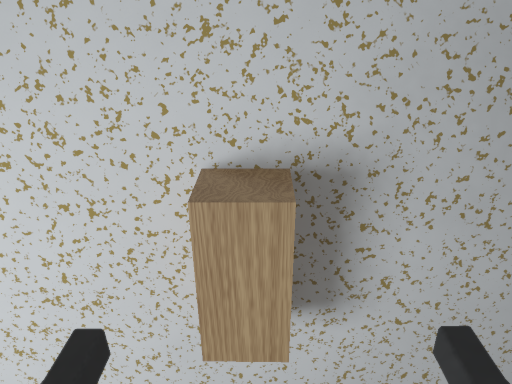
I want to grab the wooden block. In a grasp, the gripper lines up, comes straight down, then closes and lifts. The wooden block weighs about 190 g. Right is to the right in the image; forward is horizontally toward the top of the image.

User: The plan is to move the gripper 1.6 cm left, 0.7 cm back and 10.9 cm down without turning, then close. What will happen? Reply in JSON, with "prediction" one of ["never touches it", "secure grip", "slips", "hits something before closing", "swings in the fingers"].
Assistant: {"prediction": "secure grip"}
